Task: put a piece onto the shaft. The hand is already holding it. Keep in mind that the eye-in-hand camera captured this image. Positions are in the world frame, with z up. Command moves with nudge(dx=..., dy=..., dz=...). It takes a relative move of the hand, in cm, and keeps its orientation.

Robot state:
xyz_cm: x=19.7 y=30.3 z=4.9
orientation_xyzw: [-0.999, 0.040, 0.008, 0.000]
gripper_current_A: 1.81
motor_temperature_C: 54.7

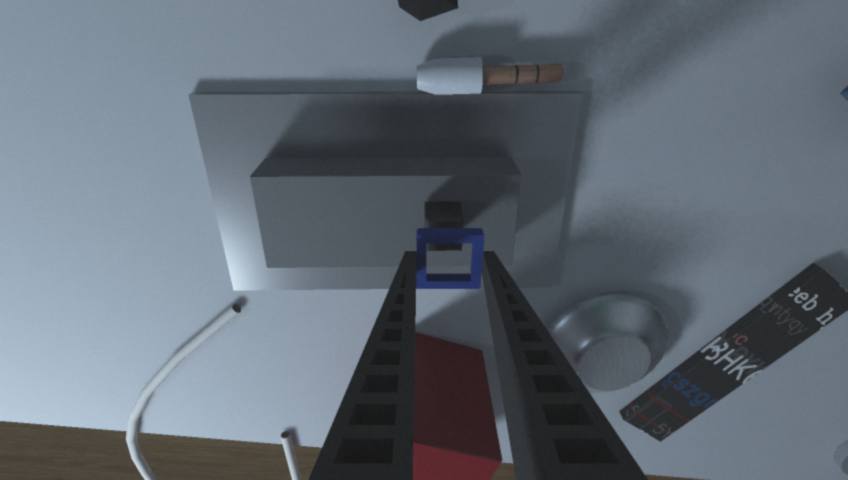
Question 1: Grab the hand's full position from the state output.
x=19.7 y=30.3 z=4.9
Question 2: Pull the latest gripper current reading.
1.81 A
